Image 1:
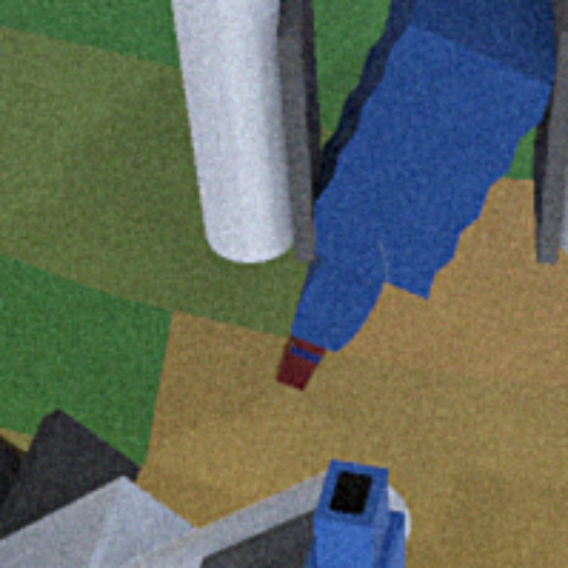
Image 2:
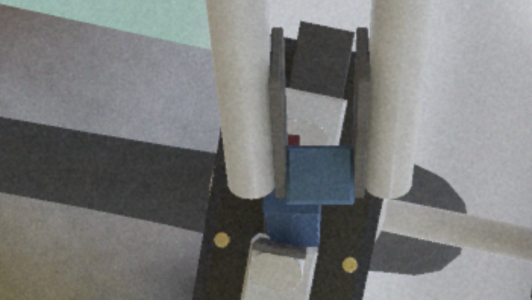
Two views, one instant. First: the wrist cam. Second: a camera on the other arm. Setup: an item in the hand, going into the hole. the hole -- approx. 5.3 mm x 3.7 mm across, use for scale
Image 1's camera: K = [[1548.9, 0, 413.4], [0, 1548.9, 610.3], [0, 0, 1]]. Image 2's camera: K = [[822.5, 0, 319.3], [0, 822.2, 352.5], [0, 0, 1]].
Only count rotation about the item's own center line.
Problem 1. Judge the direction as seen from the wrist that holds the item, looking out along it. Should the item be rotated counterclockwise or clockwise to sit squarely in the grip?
Counterclockwise
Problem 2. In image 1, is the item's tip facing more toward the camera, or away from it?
Away
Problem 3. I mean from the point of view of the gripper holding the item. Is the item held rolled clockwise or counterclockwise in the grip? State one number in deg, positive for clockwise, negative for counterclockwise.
10
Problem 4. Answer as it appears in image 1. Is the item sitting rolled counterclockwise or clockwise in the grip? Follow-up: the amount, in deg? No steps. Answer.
10 degrees clockwise
